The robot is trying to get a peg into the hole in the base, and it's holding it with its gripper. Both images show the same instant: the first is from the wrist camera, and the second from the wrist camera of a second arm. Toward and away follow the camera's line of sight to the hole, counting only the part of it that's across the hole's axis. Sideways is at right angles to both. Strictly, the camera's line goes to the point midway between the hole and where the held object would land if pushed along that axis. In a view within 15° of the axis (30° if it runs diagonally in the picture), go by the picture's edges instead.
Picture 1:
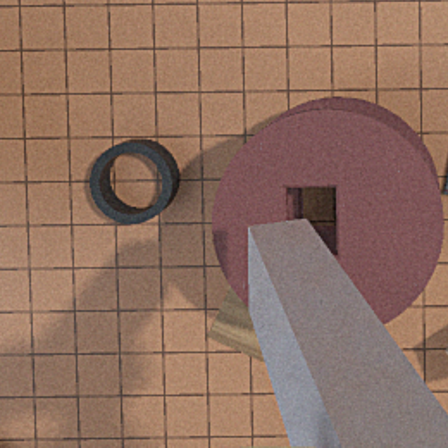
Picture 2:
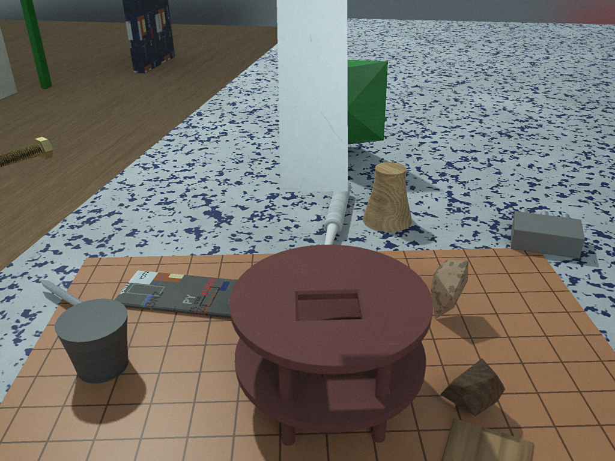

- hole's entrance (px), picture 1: (311, 222)
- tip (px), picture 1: (278, 263)
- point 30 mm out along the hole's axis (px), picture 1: (293, 260)
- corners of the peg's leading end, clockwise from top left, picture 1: (247, 225), (306, 218), (307, 300), (248, 310)
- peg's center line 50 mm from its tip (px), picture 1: (329, 371)
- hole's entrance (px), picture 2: (329, 304)
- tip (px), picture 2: (313, 190)
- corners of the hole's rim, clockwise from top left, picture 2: (297, 292), (357, 290), (362, 317), (298, 319)
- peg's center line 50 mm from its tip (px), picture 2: (311, 29)
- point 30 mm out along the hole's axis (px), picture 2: (330, 232)
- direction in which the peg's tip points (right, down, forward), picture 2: [0.01, 0.99, 0.12]
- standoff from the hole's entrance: 46 mm
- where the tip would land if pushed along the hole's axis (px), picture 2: (314, 305)
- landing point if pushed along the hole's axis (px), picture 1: (309, 206)

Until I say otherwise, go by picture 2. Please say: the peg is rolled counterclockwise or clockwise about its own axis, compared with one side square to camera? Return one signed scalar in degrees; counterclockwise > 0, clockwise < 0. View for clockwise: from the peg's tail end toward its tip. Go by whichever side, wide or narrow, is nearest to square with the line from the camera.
+1

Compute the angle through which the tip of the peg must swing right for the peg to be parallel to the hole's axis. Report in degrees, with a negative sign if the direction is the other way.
-1

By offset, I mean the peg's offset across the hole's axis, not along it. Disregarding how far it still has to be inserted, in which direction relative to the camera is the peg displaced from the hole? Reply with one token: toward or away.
toward

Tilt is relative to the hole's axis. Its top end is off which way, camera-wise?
Away from the camera.

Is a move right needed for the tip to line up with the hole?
yes

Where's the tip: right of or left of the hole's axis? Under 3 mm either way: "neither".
left
